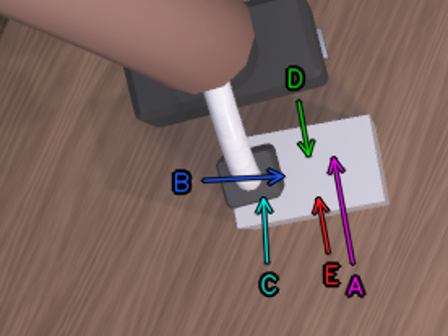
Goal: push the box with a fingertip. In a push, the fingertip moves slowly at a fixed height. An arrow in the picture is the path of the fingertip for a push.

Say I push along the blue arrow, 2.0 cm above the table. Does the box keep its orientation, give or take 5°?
Yes.
